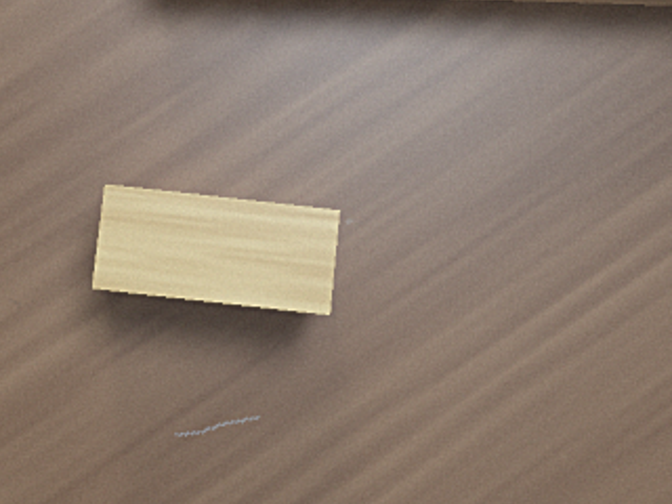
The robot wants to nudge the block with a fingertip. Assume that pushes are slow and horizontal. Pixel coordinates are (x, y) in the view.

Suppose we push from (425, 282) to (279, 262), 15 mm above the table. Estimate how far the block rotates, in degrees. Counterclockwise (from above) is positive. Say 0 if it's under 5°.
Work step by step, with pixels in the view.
In the view, it goes mostly left.
The center of mass is at (215, 251).
The push's line passes through the center of mass.
Pushing left, through the center of mass, slides it with almost no turn.
Answer: 0
